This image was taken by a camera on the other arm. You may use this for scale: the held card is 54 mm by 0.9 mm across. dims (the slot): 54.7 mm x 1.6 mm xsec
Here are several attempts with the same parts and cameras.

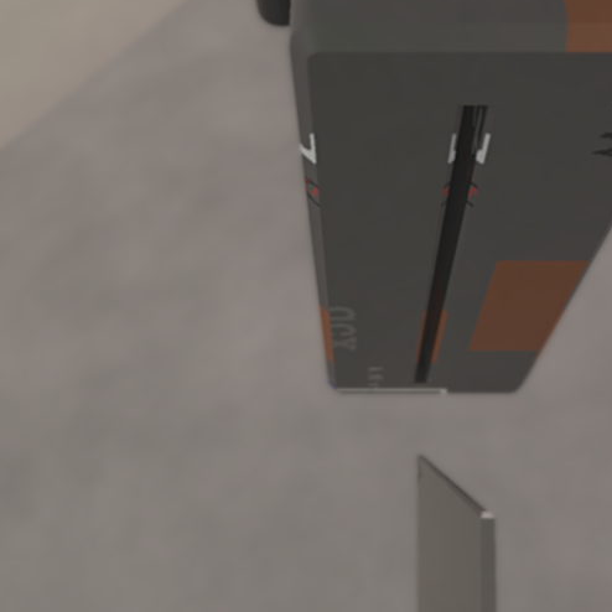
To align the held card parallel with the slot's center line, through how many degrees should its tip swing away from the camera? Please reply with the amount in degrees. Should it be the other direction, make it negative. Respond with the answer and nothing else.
18
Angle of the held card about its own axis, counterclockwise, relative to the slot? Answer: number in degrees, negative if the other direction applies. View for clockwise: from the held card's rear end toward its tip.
0
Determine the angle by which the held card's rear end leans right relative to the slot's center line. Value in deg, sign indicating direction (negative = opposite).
-3
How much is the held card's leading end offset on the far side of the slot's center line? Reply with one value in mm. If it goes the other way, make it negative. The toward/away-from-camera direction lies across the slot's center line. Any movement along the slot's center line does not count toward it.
5
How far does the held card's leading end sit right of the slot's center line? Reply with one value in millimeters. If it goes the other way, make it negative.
-1
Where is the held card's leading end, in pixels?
(441, 473)
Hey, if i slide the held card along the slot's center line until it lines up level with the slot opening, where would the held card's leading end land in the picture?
(434, 316)
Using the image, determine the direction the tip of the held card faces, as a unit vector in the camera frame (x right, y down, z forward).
[0.01, -0.99, 0.16]

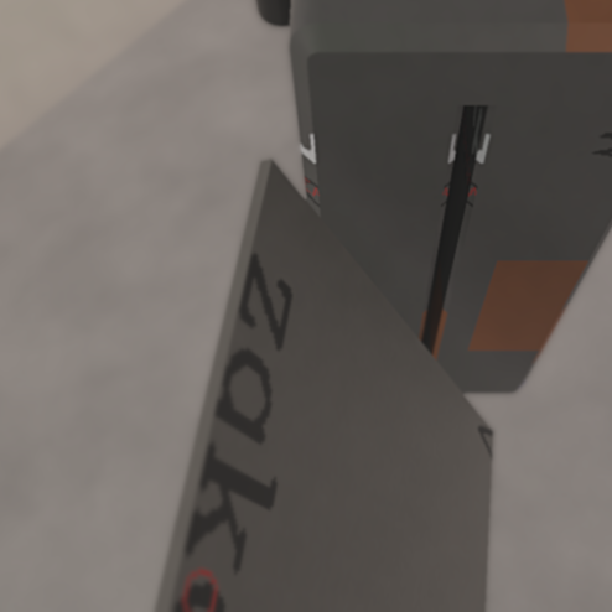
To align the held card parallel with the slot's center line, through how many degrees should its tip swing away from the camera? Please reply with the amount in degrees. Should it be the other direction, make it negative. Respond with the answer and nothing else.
-2
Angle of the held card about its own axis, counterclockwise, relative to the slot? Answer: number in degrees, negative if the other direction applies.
24
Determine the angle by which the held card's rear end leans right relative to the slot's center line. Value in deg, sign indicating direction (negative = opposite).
-7
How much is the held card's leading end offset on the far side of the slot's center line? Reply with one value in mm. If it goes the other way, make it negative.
-2
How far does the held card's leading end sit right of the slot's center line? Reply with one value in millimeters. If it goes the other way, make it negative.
-3
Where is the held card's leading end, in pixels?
(411, 333)
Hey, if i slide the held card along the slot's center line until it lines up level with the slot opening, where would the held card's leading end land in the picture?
(410, 285)
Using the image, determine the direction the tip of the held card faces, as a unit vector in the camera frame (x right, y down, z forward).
[0.13, -0.87, 0.48]

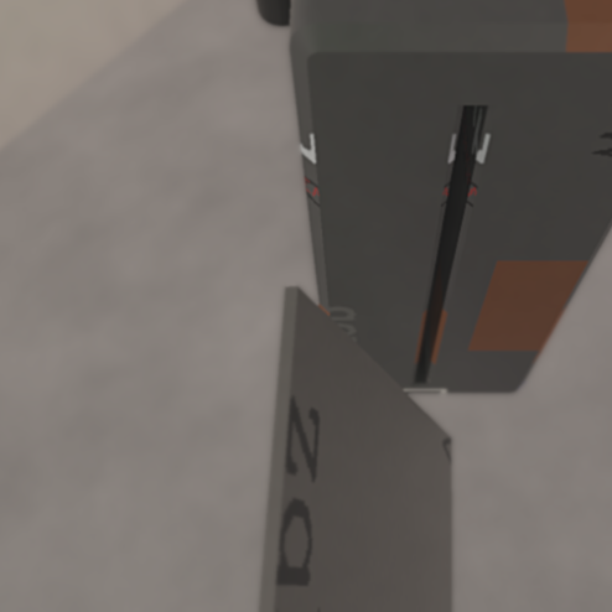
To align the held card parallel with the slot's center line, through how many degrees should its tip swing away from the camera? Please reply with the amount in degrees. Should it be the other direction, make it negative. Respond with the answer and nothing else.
6
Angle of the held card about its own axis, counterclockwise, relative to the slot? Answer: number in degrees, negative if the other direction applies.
16
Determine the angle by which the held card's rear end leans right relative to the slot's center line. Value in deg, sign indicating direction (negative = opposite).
-3
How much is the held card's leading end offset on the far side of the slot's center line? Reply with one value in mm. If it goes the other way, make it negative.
1
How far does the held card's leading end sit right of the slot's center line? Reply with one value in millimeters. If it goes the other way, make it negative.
-4
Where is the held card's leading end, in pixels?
(396, 384)
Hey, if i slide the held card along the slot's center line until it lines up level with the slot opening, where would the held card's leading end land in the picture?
(394, 300)
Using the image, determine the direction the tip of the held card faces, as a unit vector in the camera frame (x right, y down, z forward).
[0.04, -0.93, 0.37]

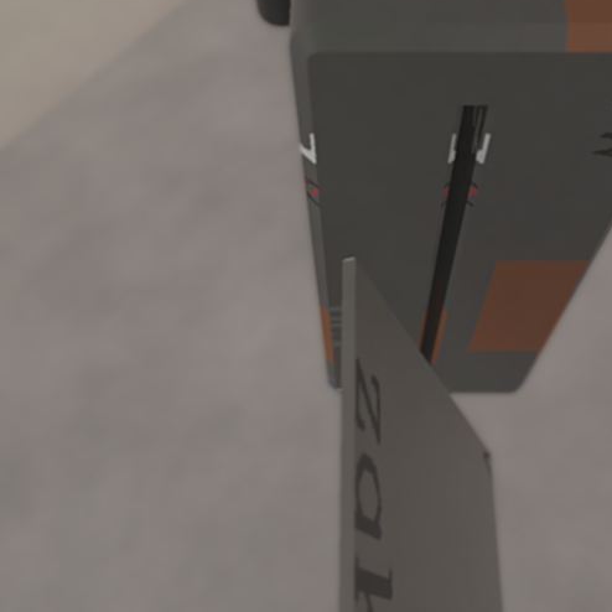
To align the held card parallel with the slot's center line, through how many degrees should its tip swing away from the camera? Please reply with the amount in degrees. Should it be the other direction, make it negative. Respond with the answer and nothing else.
0
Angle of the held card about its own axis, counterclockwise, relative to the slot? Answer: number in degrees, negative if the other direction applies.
18
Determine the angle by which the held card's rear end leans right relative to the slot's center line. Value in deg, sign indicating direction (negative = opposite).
0
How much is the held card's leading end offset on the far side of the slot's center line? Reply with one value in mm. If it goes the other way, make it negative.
4
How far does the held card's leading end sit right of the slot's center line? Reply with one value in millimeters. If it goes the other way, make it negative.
0
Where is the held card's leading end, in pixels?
(439, 384)
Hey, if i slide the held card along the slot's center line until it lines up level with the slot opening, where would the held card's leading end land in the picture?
(435, 310)
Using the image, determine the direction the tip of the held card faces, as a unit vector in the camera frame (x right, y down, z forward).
[0.00, -0.89, 0.46]

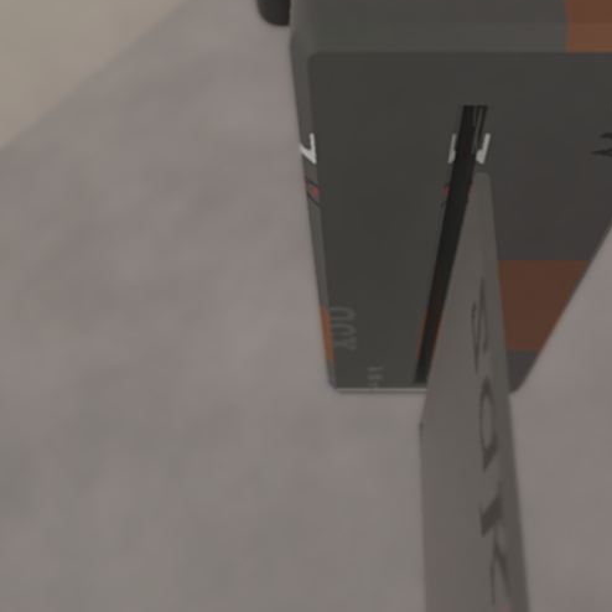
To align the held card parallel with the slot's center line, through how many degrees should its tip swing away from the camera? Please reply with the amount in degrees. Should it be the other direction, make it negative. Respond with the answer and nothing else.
0
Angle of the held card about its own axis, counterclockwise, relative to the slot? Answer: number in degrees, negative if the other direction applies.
0
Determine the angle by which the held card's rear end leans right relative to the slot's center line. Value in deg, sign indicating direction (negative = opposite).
0
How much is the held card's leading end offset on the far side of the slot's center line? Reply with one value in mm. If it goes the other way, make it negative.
0
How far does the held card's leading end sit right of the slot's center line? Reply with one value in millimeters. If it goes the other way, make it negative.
0
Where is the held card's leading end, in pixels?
(442, 339)
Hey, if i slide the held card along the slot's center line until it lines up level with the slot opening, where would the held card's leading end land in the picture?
(439, 291)
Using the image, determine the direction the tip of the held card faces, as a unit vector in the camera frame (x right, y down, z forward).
[0.00, -0.89, 0.46]

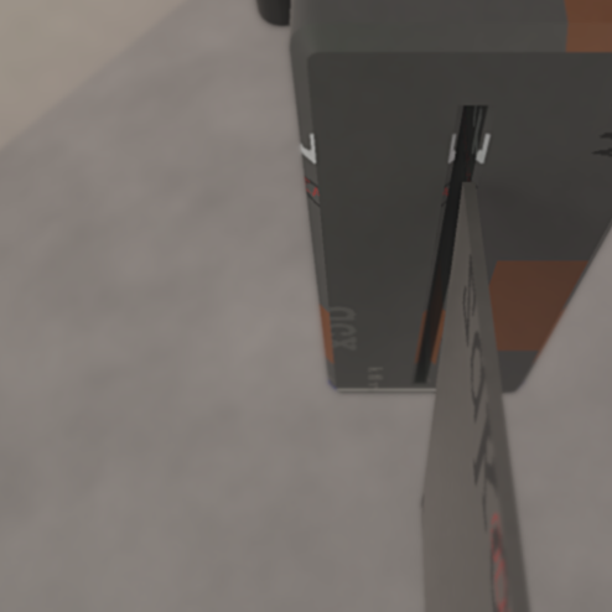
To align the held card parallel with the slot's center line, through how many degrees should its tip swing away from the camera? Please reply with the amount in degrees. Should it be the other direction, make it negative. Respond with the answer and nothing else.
-14
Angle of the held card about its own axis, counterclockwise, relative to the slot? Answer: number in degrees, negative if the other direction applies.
0
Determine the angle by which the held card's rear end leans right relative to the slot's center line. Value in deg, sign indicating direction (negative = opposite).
1
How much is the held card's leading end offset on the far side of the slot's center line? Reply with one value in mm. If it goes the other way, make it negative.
6
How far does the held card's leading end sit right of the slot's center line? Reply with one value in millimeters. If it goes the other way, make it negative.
0
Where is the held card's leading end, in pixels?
(440, 384)
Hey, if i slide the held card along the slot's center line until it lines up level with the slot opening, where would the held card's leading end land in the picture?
(437, 319)
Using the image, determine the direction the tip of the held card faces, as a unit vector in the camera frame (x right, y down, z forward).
[0.01, -0.75, 0.67]

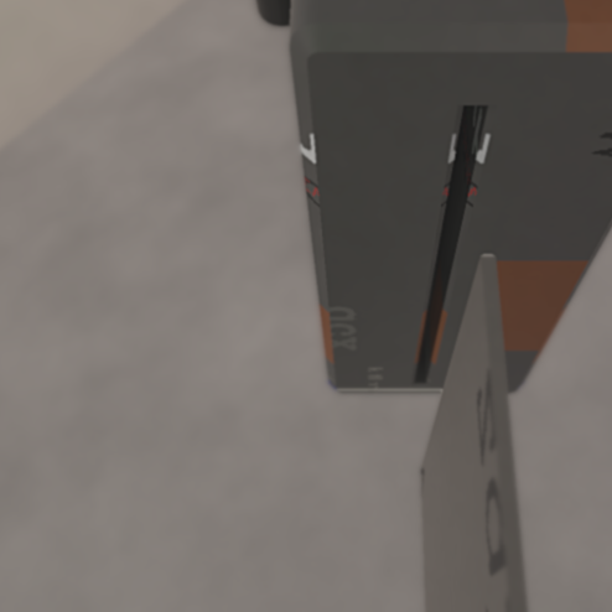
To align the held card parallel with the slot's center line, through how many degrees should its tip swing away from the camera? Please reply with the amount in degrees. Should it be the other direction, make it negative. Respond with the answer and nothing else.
0
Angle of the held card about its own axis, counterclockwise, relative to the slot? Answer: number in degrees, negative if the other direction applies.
0
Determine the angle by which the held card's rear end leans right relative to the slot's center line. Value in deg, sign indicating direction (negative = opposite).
0
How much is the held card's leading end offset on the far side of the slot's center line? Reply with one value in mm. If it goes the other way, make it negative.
0
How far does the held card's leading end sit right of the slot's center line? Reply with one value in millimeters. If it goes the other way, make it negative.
0
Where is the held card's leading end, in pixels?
(444, 397)
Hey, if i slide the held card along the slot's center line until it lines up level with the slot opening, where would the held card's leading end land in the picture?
(439, 293)
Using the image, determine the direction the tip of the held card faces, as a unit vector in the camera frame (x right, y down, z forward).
[0.00, -0.89, 0.46]

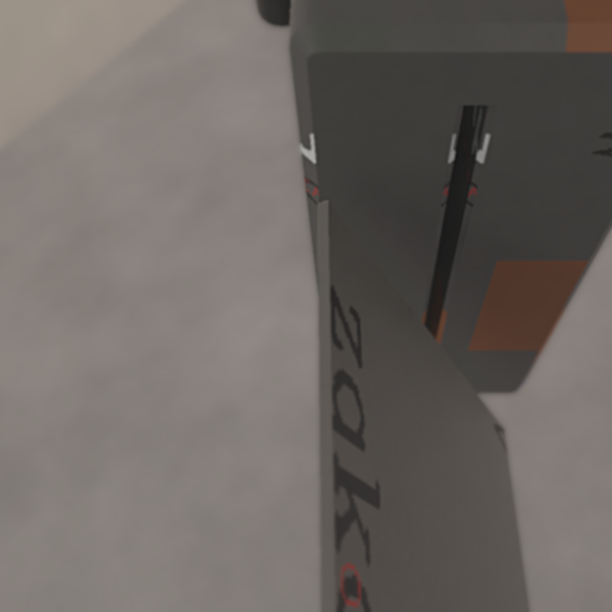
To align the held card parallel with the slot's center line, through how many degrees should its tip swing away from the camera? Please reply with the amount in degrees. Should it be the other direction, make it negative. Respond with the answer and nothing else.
-4
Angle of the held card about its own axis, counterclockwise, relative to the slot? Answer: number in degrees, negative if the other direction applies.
23
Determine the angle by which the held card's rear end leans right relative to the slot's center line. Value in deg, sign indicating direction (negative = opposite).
3
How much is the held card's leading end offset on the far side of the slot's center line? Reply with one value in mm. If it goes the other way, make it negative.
5
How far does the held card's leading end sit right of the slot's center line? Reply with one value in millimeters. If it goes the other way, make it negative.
-1
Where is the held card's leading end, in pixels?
(436, 345)
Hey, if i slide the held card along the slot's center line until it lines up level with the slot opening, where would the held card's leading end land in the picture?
(435, 315)
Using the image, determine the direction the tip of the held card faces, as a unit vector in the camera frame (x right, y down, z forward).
[-0.04, -0.85, 0.52]
